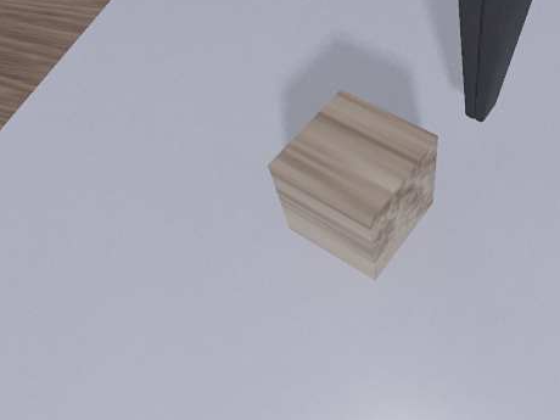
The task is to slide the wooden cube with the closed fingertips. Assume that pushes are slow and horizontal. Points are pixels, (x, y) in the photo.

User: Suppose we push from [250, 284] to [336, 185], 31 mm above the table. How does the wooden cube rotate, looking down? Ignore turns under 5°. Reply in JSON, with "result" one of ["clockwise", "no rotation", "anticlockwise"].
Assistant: {"result": "no rotation"}
